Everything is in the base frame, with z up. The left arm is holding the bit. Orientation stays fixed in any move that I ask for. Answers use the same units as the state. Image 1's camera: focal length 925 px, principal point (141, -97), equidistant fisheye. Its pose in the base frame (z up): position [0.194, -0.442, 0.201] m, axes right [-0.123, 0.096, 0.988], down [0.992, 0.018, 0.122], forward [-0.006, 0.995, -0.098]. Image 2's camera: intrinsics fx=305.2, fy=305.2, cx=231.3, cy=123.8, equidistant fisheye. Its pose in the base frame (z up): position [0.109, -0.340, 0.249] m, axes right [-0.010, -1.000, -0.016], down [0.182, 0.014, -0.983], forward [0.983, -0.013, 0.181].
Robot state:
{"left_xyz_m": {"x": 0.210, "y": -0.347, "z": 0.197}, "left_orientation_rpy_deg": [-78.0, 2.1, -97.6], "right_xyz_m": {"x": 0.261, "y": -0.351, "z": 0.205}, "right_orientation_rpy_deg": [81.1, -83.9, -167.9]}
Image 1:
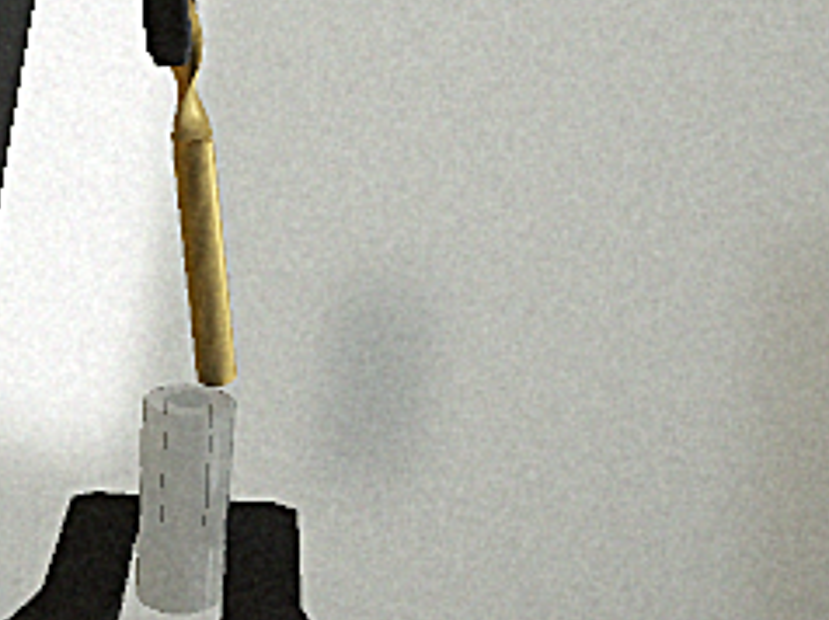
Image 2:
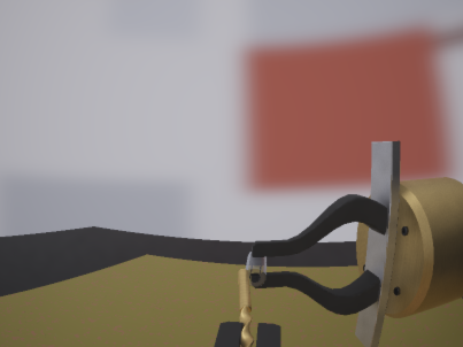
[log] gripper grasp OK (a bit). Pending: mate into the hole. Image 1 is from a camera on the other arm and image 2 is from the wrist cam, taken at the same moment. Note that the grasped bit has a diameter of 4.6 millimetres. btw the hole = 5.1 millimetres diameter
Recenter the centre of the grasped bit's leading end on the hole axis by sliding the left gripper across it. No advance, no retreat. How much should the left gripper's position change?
{"x": 0.000, "y": -0.005, "z": -0.003}
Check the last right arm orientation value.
[81.1, -83.9, -167.9]
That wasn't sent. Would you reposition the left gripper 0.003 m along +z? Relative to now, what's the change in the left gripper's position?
{"x": 0.000, "y": 0.000, "z": 0.003}
